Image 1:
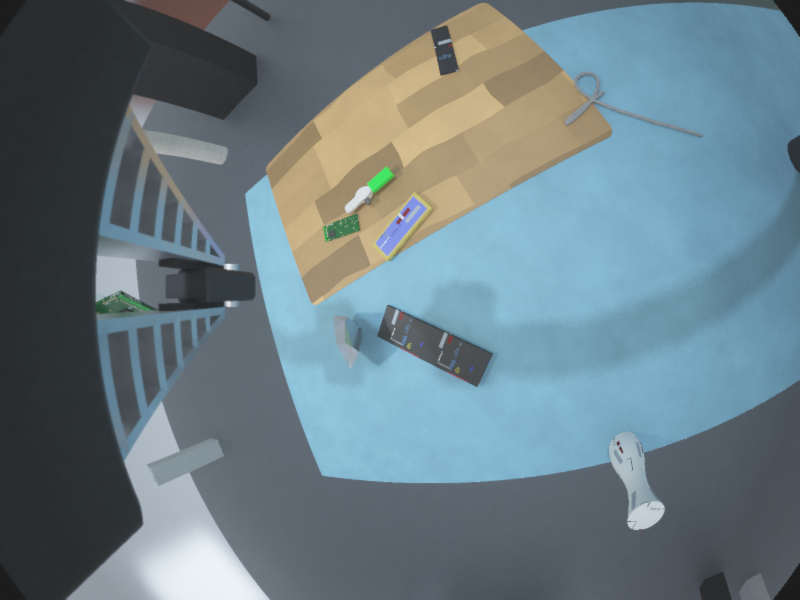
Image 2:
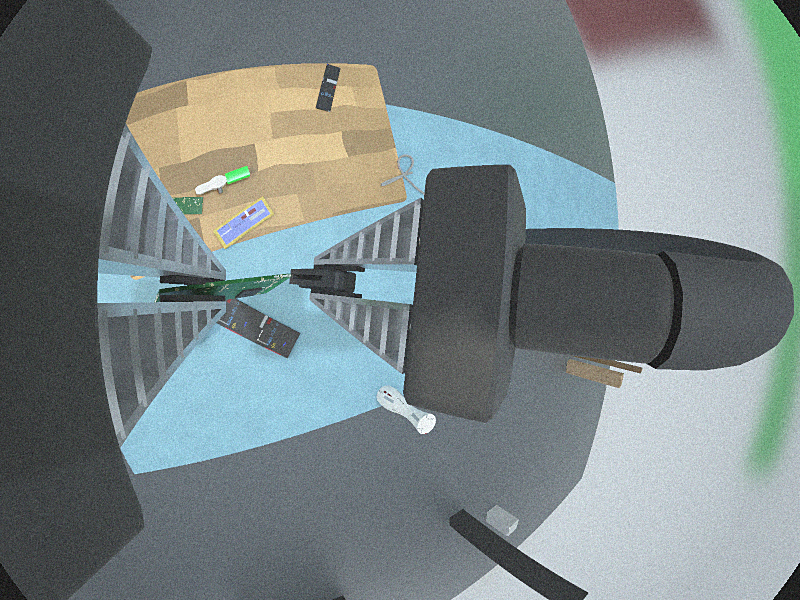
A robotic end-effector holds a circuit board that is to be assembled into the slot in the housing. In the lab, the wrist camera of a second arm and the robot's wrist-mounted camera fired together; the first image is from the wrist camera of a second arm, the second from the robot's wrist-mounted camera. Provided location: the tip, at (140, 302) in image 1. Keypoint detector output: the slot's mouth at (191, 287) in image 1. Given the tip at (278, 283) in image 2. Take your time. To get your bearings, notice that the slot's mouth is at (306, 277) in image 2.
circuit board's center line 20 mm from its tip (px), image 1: (117, 311)
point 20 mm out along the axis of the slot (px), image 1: (161, 288)
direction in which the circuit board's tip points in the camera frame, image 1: [0.98, -0.21, -0.02]
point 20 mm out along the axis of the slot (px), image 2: (277, 272)
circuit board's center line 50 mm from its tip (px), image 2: (177, 298)
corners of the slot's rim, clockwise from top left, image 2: (293, 274), (321, 275), (321, 280), (292, 278)
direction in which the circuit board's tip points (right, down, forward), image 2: [0.52, -0.14, 0.84]
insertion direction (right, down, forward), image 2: [0.52, 0.06, 0.85]
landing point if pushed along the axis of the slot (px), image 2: (316, 288)
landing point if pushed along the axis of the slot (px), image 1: (176, 301)
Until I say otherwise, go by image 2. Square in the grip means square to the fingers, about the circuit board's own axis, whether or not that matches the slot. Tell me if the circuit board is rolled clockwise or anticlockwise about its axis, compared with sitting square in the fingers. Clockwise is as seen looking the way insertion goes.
anticlockwise
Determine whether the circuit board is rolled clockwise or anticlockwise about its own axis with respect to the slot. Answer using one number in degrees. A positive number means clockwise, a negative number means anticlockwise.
-22.6
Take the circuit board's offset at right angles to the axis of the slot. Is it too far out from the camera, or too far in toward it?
Too far in toward the camera, 9.4 mm.
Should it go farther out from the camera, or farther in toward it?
Farther out from the camera, 9.4 mm.
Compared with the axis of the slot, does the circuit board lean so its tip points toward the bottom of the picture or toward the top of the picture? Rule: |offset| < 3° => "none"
up
